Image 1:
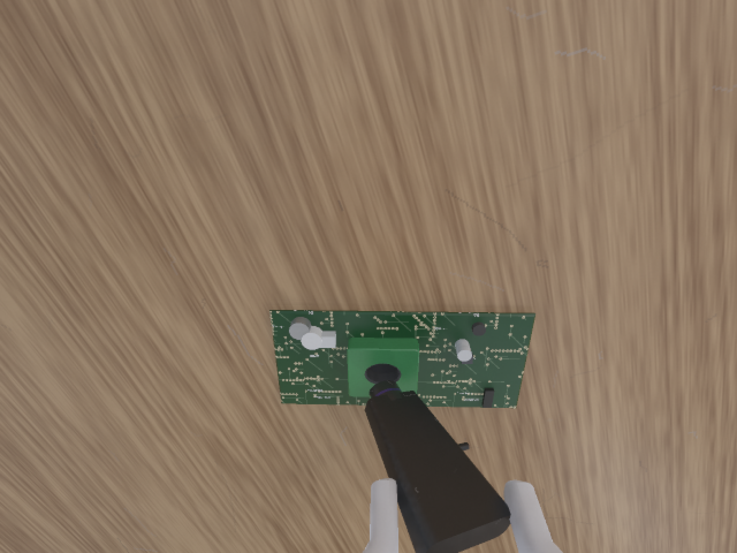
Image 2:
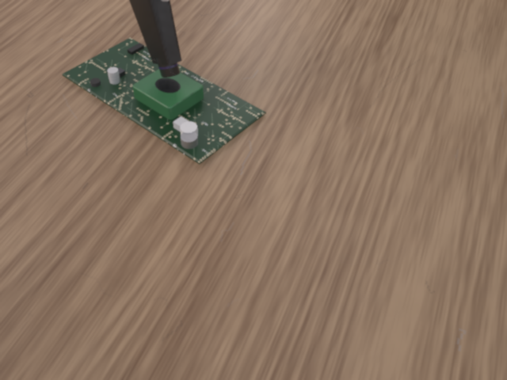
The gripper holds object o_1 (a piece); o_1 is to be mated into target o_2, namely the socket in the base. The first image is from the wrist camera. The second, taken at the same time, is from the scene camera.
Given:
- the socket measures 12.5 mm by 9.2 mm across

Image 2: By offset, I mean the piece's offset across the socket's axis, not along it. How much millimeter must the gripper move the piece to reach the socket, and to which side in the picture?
2.0 mm to the left

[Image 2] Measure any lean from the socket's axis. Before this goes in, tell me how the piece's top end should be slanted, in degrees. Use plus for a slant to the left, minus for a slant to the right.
-9°

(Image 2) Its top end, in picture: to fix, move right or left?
right

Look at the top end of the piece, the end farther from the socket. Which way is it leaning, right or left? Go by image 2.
Left

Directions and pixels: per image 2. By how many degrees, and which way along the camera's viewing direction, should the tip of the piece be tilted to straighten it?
25° away from the camera

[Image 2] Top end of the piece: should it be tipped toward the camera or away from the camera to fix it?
toward

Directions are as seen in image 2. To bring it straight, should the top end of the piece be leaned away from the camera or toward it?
Lean it 25 degrees toward the camera.

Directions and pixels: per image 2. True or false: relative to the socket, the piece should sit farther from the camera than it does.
False
